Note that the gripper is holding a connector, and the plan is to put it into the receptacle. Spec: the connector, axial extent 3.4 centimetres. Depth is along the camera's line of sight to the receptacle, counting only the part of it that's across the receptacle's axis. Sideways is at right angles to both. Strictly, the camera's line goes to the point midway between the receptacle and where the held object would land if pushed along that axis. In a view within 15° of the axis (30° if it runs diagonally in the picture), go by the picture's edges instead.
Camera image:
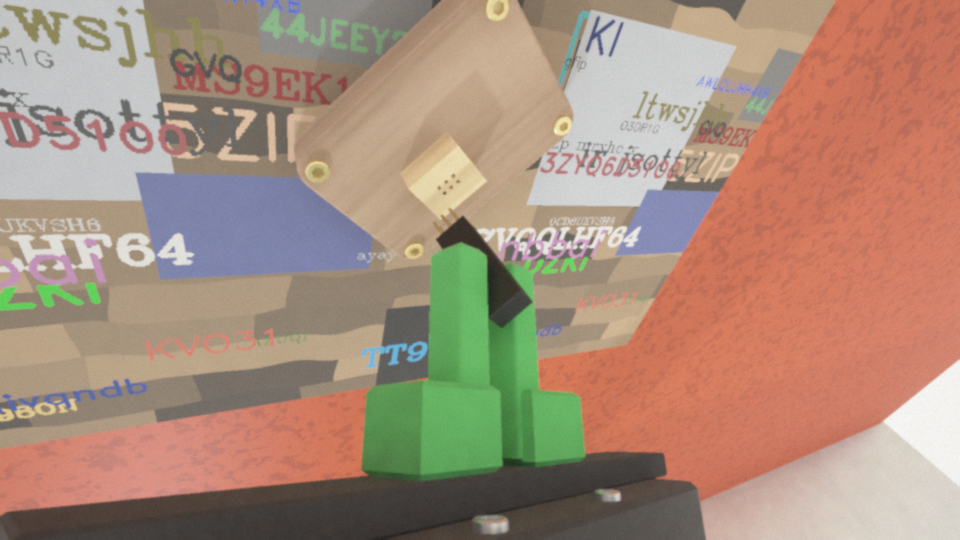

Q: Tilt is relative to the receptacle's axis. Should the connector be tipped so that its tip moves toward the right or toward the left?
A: Its tip should move toward the right.
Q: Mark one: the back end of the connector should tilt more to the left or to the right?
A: left
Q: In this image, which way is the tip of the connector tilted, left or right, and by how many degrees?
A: Left, 3 degrees
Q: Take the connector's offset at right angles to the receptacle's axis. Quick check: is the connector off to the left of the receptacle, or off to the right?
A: It's off to the left.
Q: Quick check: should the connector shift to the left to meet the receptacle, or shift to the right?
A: It should shift to the right.
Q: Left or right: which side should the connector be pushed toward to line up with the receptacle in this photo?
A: right
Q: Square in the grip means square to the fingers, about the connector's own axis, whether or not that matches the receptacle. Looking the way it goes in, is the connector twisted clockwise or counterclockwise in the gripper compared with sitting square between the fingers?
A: It's twisted clockwise in the gripper.
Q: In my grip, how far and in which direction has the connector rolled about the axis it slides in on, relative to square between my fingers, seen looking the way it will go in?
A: 16° clockwise
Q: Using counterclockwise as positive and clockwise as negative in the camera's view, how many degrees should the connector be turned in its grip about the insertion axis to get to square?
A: +16°
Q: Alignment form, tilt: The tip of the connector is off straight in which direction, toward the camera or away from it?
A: The tip is off straight by 4° toward the camera.
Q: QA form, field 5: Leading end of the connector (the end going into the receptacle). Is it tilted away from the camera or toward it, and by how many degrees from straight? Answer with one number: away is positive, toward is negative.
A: -4°
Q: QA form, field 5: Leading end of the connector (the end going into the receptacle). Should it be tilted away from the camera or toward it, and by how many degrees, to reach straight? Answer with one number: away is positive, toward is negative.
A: 4°
